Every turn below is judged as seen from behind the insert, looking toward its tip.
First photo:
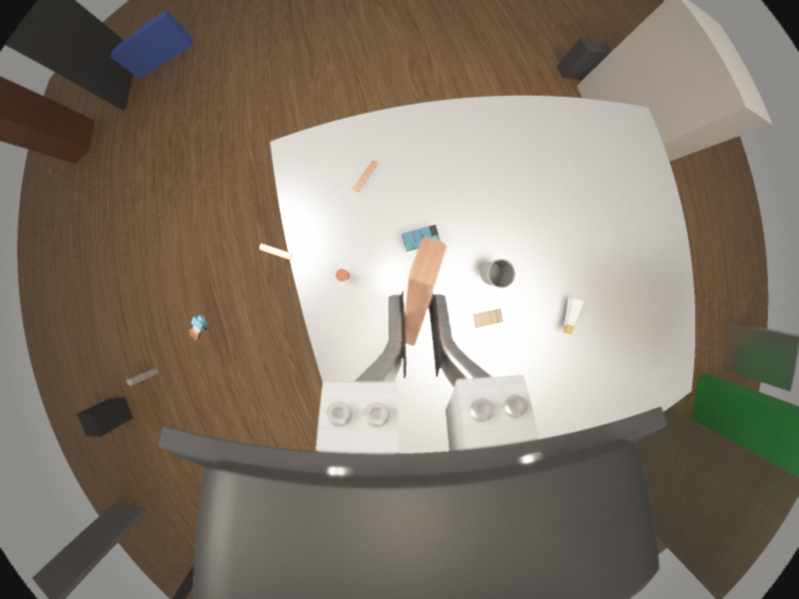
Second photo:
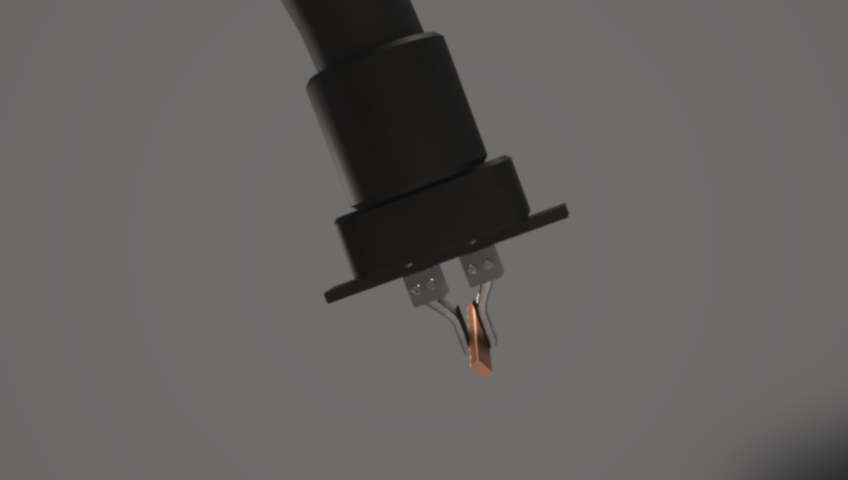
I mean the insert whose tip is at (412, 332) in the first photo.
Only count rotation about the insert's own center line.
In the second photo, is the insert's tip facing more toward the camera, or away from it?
Toward
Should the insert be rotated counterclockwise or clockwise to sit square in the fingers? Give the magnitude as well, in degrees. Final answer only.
Counterclockwise, 22.2 deg
